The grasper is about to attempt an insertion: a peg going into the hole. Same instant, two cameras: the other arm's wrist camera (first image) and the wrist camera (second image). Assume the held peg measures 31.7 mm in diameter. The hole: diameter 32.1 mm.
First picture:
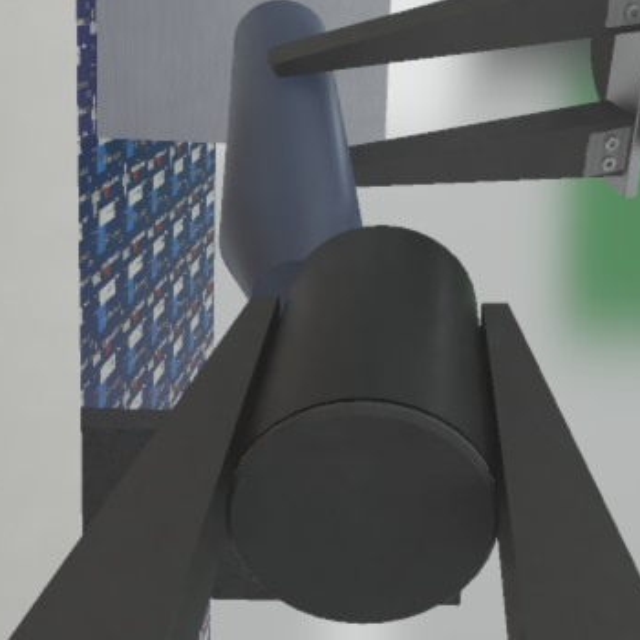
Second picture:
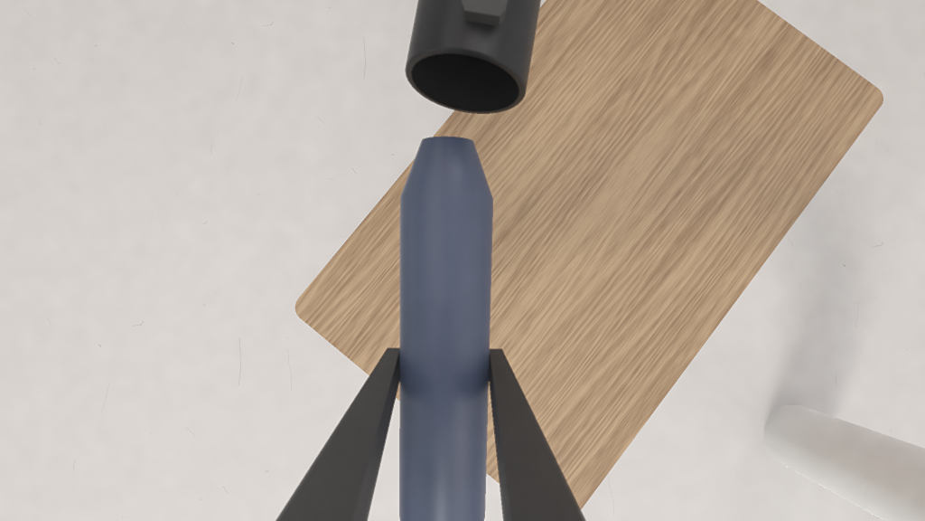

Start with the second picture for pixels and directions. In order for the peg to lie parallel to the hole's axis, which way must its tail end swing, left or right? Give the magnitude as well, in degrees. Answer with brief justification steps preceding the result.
Tip at (447, 141)
50 mm back along its center line: (445, 288)
If it were straight, that would be at (421, 288)
The difference has a component of 24.3 px right
At about 2.96 px/mm, that's 24.3 / 2.96 = 8.2 mm
Its tail end leans asin(8.2 / 50) = 9° that way, so its tip points left
Answer: Left, 9°
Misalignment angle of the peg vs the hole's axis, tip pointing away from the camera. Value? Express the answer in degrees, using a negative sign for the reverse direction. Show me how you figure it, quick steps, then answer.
If it were straight, the peg would be seen about 70° from end-on
It's seen about 80° from end-on
Its tail end leans 80 - 70 = 10° away from the camera, so its tip points towards the camera
Answer: -10
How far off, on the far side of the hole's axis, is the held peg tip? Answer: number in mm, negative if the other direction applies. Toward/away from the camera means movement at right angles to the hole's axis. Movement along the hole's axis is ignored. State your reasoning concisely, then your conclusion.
The second picture: tip at (447, 141), hole at (465, 86)
The first picture: tip at (295, 295), hole at (382, 309)
Let g be the gap along the axis, d the offset away from the second picture's camera, and s the offset to the right in the second picture
s ≈ -2.3 mm
In the second picture it looks 17.8 mm out along the axis: 0.89 g + 0.46 d = 17.8
In the first picture it looks -17.7 mm across the axis (right is positive): -0.99 d - 0.14 s = -17.7
Solving: g = 10.6 mm, d = 18.2 mm
Answer: 18.2
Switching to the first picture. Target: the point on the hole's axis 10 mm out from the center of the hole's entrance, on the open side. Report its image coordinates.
(384, 282)
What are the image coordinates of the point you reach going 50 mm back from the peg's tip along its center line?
(288, 168)
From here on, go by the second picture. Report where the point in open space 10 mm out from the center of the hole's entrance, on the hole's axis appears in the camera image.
(459, 118)
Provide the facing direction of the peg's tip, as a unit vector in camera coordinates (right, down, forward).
[0.02, -0.99, -0.11]
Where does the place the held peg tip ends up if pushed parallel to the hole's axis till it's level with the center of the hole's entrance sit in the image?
(453, 111)
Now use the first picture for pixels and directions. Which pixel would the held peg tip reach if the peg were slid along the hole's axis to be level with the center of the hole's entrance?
(287, 324)
